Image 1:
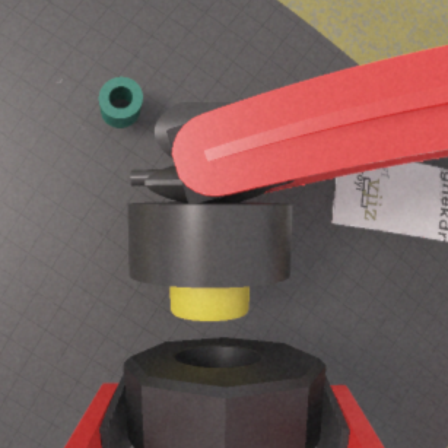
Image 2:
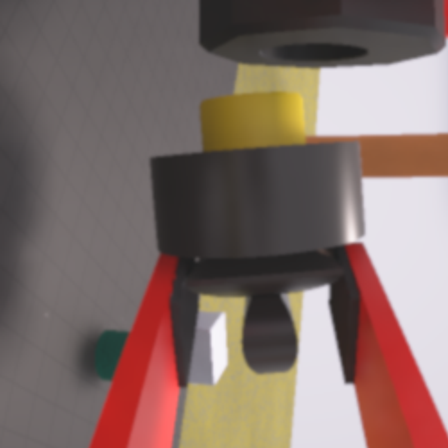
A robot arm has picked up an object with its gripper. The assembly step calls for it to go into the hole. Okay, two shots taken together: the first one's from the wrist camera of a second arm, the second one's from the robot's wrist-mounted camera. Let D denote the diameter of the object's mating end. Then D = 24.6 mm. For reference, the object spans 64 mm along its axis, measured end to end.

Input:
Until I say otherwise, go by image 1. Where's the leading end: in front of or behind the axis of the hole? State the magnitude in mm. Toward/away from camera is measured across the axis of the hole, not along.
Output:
15.2 mm behind
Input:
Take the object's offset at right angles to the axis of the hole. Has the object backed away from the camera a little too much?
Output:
Yes
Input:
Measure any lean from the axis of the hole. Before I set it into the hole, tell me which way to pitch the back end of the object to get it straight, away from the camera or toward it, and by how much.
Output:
Away from the camera by 3.8°
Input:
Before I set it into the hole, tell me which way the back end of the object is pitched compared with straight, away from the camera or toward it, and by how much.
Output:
Toward the camera by 3.8°
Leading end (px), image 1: (209, 311)
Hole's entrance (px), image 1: (217, 355)
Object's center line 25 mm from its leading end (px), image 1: (210, 231)
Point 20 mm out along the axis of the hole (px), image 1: (218, 286)
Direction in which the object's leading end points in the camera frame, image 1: [-0.01, 0.97, 0.25]
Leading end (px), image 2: (250, 98)
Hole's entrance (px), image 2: (314, 53)
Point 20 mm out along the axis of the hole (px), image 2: (316, 138)
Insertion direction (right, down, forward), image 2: [-0.01, -1.00, -0.03]
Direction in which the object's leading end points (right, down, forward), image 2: [-0.08, -1.00, -0.04]
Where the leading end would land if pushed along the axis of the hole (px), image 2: (250, 55)
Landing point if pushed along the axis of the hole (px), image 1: (209, 343)
